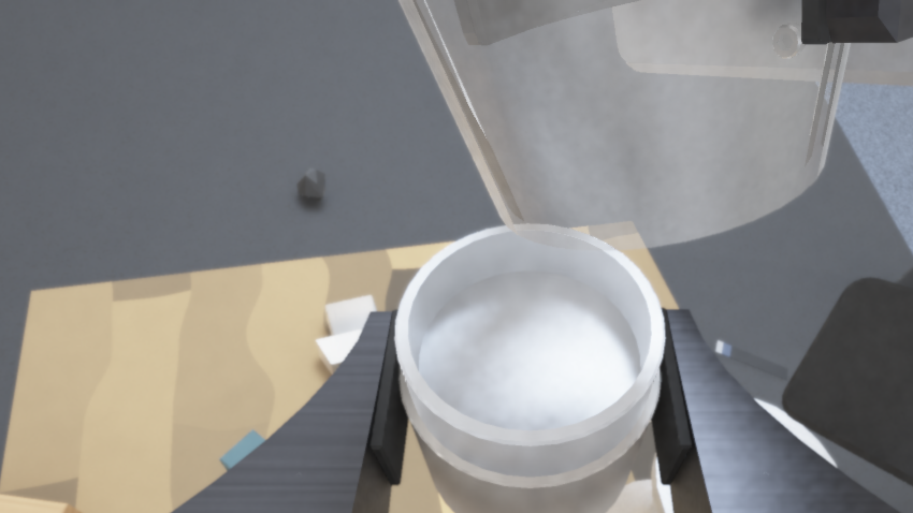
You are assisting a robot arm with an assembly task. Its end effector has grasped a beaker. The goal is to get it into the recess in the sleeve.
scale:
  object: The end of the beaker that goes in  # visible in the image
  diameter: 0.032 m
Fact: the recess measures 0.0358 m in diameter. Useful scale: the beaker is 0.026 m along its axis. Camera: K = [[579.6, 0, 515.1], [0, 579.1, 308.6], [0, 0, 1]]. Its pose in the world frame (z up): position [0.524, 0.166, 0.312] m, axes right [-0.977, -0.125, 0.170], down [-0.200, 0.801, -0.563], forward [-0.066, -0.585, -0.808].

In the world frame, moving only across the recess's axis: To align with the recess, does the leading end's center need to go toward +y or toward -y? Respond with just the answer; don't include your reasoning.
-y
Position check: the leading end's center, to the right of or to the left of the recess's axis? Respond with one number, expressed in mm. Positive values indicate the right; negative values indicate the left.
13
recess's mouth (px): (529, 318)
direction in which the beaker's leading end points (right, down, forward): [0.25, 0.81, 0.53]
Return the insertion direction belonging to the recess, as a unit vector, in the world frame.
[-0.19, 0.00, -0.98]
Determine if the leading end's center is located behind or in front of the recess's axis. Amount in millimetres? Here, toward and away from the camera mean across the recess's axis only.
in front, 1 mm
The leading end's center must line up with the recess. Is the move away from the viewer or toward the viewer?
away
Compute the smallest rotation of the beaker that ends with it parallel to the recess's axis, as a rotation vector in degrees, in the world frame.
[-18, -16, 3]
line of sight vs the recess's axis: 35°
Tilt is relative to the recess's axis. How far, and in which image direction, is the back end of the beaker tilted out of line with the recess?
16° to the left
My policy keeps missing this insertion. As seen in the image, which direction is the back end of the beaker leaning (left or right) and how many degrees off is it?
Left, 16 degrees
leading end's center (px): (649, 171)
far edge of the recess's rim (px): (542, 230)
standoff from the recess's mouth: 30 mm
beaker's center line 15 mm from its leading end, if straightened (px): (679, 28)
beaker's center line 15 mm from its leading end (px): (628, 13)
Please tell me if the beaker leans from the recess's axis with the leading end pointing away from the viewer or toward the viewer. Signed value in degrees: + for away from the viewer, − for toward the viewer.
-19
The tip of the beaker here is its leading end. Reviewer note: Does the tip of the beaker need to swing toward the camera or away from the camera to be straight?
The tip needs to swing 19° away from the camera.
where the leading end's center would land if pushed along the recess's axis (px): (614, 333)
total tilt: 24°
